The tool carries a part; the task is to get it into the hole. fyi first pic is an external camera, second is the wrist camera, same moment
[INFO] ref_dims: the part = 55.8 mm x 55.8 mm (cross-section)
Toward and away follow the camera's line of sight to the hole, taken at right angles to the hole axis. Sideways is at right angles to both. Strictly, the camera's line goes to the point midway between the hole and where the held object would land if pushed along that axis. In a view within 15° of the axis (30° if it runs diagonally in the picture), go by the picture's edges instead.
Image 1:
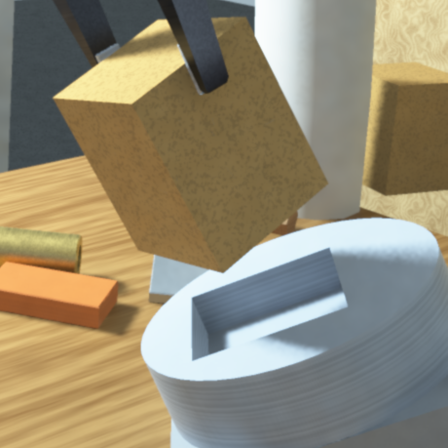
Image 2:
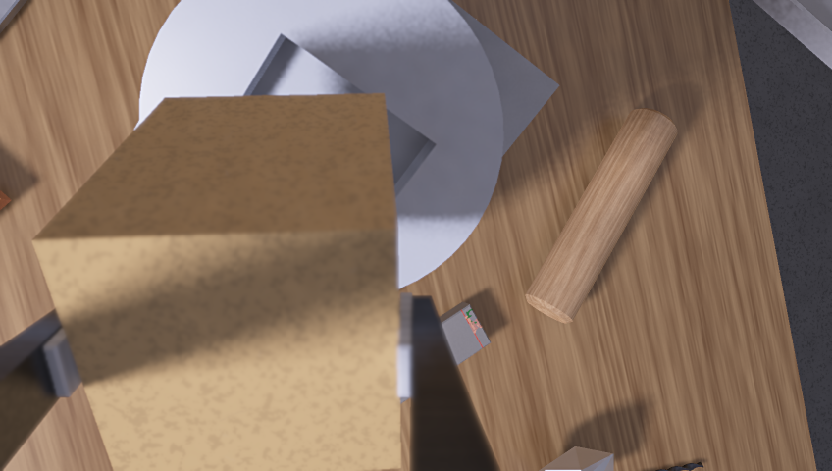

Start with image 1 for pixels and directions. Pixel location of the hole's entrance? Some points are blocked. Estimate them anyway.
[263, 301]
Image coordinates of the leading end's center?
[230, 218]
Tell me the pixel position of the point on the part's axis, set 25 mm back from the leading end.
[201, 164]
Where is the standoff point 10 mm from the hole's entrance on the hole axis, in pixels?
[253, 279]
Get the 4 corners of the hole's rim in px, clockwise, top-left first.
[191, 297], [329, 247], [347, 306], [191, 361]
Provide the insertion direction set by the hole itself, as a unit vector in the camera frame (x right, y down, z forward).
[0.42, 0.89, 0.17]
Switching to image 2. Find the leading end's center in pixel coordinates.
[286, 193]
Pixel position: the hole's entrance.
[311, 163]
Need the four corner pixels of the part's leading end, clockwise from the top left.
[164, 97], [384, 93], [388, 272], [201, 279]
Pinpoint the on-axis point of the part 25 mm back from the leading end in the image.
[275, 237]
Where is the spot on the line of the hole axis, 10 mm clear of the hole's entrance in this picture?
[306, 172]
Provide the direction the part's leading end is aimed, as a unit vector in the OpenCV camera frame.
[-0.07, -0.50, 0.86]
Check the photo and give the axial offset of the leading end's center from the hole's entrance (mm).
35.5
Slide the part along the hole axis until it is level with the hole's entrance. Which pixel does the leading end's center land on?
[307, 157]
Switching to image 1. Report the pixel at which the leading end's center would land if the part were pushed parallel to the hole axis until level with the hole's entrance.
[265, 298]
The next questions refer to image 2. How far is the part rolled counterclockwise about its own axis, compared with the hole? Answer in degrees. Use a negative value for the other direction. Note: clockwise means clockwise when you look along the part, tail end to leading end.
36
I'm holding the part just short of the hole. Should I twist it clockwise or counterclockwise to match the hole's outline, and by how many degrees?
Clockwise, 36 degrees.
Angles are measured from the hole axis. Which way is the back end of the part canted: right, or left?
It's canted right.
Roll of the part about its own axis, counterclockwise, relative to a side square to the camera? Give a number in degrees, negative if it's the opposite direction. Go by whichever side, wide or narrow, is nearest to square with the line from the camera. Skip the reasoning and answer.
18
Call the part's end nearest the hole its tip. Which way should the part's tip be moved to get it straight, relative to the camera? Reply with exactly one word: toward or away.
away
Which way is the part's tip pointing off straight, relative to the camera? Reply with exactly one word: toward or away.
toward
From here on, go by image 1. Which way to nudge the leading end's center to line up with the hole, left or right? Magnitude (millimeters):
1.2 mm left
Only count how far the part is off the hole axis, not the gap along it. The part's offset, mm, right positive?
1.2 mm
